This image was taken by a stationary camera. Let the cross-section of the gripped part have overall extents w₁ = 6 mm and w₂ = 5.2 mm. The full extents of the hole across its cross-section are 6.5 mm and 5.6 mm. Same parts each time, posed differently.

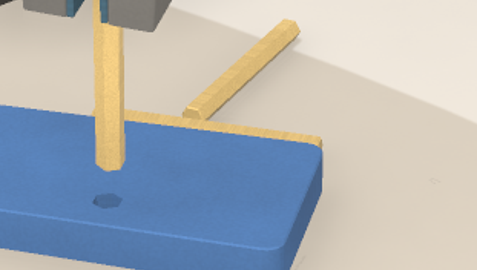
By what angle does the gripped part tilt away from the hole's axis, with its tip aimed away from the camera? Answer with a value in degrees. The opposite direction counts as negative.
8.9

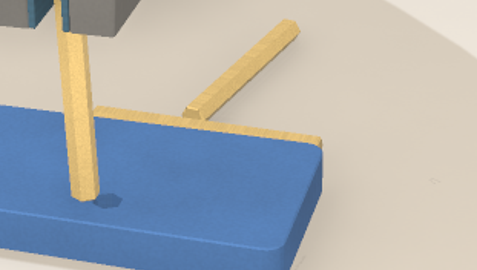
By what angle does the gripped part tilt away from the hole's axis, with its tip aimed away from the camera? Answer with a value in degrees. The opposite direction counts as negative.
-0.6

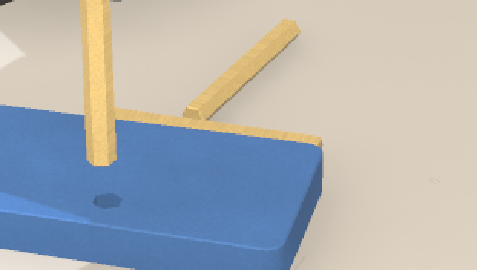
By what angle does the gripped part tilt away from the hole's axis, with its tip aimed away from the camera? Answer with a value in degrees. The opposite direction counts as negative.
0.0
